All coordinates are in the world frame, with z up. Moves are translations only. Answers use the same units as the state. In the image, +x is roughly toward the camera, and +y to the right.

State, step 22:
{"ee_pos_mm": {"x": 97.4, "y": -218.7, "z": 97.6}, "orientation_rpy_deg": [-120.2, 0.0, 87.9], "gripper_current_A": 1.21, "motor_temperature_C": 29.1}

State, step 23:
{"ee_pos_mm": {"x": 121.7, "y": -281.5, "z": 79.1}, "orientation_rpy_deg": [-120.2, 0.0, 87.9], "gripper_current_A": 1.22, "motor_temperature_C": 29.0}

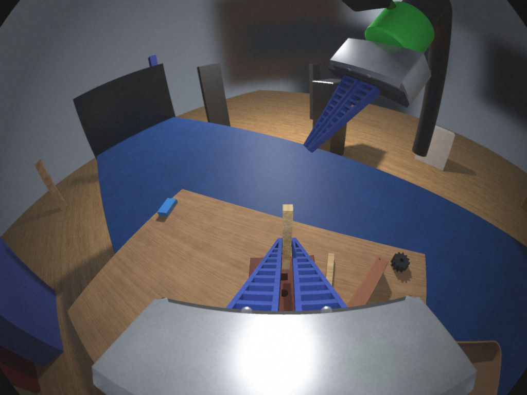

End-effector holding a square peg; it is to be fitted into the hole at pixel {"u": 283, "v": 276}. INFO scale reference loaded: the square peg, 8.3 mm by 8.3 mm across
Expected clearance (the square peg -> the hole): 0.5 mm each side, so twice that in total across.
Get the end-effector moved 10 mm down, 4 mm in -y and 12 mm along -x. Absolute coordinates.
{"x": 109.7, "y": -285.5, "z": 69.1}
